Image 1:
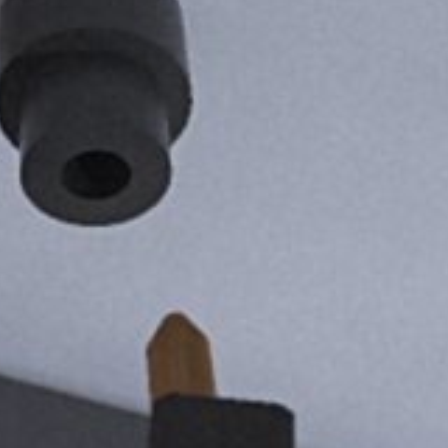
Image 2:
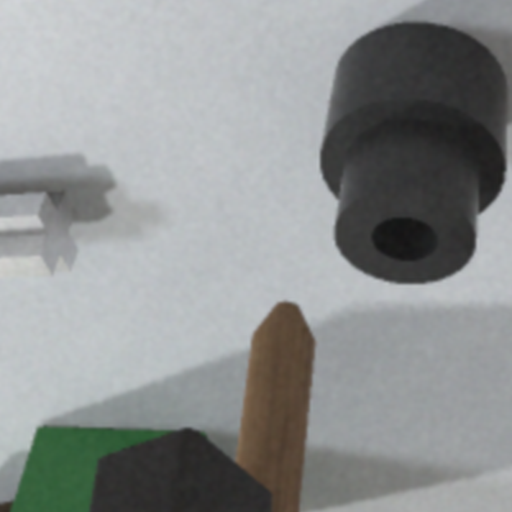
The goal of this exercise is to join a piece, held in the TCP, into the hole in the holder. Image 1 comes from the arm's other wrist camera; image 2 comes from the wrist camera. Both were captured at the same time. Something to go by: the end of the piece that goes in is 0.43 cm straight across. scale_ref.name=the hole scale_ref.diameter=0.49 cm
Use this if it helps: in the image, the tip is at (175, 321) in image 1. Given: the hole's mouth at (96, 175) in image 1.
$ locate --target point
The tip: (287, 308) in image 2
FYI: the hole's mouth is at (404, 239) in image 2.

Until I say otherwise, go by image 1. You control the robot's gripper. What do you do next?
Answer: Tilt the piece's back end 6° to the far side, pivoting on its tip. Shift the piece 4.7 mm left and 5.8 mm to the near side. Then guide it straight in.
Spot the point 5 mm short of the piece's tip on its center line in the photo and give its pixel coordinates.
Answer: (181, 377)
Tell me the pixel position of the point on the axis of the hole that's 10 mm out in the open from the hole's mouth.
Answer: (99, 288)
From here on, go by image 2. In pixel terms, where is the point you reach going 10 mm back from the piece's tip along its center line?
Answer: (272, 441)
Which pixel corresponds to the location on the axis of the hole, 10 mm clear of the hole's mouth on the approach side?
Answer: (392, 351)
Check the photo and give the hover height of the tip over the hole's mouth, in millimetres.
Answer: 8.5 mm
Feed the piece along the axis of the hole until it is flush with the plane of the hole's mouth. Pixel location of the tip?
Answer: (305, 214)
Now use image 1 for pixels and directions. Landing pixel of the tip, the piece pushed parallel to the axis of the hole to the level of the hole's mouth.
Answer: (166, 228)
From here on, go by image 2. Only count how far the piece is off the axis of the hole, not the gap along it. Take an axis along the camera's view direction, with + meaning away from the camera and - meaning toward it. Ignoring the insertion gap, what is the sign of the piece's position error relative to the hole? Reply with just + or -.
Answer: -
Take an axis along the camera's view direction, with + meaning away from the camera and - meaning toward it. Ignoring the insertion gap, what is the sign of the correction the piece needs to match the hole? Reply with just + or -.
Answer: +
